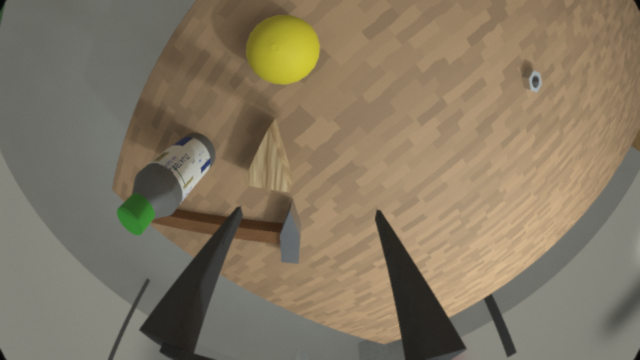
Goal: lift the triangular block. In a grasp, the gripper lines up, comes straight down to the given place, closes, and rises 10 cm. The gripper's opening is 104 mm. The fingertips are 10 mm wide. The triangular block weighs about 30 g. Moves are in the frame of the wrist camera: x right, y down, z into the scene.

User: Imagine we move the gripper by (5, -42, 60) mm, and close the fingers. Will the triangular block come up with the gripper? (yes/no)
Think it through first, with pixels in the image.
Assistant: Open fingertips: (266, 163) and (366, 165)
Their height above the table: 15 mm
Way in: a finger hits the triangular block at (261, 165).
Answer: no

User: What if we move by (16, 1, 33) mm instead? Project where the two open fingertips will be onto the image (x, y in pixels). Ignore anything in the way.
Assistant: (270, 207) and (383, 209)

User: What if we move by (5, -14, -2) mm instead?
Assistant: (246, 193) and (382, 196)

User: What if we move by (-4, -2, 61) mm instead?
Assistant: (258, 201) and (357, 203)

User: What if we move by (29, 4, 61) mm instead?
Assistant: (288, 207) and (388, 208)
